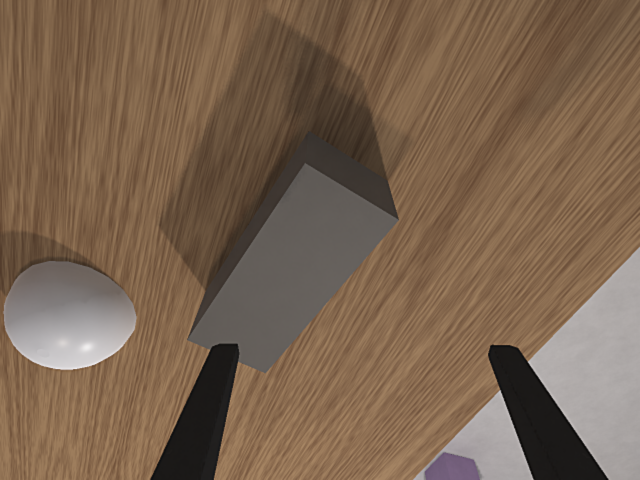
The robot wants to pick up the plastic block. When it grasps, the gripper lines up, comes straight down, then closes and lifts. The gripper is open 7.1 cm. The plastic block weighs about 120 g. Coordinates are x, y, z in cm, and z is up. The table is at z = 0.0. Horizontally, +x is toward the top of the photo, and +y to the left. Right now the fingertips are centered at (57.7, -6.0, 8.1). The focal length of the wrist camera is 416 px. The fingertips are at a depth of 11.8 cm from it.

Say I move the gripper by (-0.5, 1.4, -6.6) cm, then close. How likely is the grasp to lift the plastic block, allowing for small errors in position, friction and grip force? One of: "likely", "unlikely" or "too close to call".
too close to call

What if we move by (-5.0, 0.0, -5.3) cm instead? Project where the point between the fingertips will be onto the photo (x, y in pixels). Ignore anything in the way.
(347, 337)
